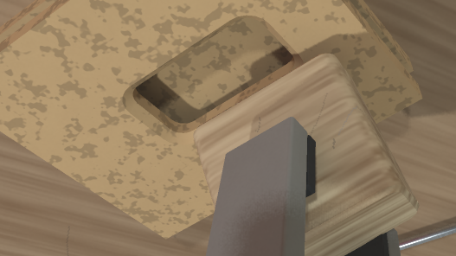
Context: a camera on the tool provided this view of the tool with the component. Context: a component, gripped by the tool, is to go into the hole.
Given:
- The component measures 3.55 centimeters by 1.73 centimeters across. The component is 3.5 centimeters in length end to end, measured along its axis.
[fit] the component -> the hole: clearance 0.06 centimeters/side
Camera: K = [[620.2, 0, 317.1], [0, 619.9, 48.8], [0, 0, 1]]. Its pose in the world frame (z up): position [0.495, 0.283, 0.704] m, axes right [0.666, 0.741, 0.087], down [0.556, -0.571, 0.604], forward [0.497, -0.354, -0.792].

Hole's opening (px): (212, 84)
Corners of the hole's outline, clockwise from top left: (124, 99), (250, 16), (302, 70), (180, 143)
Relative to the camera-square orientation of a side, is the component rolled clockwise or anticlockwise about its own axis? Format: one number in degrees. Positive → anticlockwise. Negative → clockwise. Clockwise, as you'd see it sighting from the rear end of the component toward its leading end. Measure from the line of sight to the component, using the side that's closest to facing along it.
14
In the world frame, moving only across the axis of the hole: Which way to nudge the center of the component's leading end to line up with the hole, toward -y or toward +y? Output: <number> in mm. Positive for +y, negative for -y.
-9.1
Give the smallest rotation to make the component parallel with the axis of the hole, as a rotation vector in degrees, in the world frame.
[5, -19, 0]
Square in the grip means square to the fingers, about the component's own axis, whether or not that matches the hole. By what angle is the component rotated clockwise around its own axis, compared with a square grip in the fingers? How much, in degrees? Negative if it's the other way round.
6
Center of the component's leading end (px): (274, 105)
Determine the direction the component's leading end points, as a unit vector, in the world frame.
[-0.33, -0.08, -0.94]
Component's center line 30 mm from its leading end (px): (323, 224)
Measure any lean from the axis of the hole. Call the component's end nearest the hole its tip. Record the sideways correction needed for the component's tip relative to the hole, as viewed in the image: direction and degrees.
Right, 17°
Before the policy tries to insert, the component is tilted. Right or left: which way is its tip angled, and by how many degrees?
Left, 17 degrees
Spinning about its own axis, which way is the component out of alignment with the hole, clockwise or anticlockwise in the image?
It's out clockwise.
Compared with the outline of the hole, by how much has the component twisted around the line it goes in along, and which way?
Clockwise, 9°.
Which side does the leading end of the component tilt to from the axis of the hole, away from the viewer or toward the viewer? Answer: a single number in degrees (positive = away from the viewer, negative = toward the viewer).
-10
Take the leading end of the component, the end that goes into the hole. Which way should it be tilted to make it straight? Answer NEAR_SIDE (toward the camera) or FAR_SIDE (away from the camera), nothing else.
FAR_SIDE
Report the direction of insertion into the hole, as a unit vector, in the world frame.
[0.00, 0.00, -1.00]
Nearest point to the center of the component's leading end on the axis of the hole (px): (211, 103)
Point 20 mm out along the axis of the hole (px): (208, 149)
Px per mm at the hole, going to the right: 4.5
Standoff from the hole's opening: 6.4 mm
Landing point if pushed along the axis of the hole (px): (273, 86)
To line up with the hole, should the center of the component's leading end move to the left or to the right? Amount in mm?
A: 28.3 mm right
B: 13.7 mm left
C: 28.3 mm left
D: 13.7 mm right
B
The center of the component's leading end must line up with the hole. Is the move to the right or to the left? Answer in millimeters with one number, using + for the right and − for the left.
-13.7
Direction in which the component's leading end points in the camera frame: [-0.36, -0.71, 0.61]
